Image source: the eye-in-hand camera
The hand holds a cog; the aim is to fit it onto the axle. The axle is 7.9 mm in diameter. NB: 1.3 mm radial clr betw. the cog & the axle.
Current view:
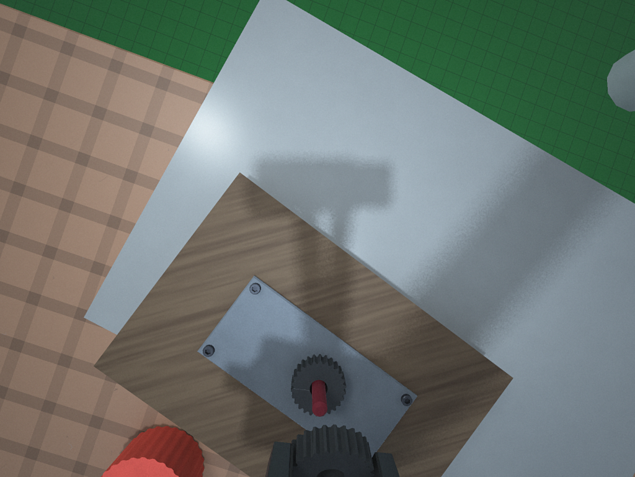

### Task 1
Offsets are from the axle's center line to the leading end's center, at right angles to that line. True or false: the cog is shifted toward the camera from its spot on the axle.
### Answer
True
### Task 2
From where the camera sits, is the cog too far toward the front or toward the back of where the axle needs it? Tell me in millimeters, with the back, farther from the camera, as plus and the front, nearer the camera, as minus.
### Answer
-3.1 mm
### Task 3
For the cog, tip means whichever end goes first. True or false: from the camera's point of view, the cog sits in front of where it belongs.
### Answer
True
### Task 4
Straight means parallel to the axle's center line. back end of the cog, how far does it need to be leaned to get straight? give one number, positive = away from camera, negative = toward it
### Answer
-21°
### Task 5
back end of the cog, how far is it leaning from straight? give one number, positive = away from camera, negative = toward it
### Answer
+21°
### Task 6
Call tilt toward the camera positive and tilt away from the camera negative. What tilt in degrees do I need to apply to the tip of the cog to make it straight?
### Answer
-21°
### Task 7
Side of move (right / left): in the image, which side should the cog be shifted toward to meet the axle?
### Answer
Left
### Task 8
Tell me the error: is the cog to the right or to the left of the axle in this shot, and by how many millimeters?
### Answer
To the right, 2.8 millimeters
